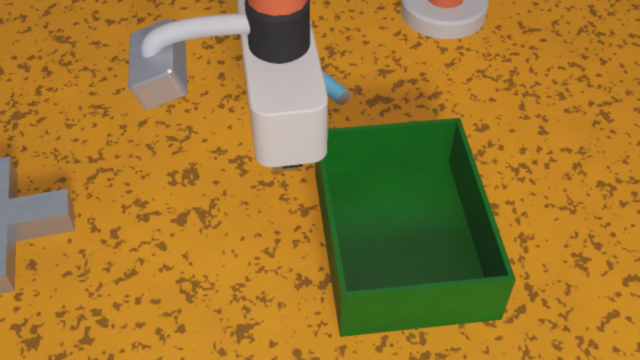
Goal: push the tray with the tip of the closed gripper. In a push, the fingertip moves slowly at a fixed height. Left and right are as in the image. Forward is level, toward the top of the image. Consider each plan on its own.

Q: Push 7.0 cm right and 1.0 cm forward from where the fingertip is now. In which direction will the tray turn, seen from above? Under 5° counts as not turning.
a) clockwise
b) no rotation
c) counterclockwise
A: a

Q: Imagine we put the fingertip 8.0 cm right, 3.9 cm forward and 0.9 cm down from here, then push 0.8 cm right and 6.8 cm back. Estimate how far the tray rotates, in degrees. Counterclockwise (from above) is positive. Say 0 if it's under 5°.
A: 0

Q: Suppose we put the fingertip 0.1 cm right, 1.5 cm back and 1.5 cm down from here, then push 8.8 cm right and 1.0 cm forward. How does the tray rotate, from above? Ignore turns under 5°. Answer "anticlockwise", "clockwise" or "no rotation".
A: clockwise

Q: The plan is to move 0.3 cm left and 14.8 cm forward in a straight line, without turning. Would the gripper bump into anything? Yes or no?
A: No

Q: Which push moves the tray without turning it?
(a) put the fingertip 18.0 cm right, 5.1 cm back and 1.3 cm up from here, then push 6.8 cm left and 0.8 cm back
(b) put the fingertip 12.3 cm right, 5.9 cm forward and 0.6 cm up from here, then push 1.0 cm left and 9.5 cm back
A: (a)

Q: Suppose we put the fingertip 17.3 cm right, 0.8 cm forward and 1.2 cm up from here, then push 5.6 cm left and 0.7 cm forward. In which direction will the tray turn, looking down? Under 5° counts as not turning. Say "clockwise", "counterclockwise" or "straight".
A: counterclockwise

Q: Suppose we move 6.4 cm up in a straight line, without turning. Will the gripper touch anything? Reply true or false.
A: false

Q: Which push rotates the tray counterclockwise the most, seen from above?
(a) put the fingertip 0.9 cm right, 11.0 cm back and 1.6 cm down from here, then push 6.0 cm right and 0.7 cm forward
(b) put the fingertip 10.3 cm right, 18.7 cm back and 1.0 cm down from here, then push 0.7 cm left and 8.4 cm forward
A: (a)

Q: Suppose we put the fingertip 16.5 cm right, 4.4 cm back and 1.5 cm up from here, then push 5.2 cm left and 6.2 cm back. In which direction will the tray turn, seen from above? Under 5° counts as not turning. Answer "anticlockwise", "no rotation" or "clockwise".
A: clockwise

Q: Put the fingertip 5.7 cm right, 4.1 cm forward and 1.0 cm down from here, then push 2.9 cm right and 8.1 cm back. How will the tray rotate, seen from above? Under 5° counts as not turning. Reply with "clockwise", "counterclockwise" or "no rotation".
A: no rotation
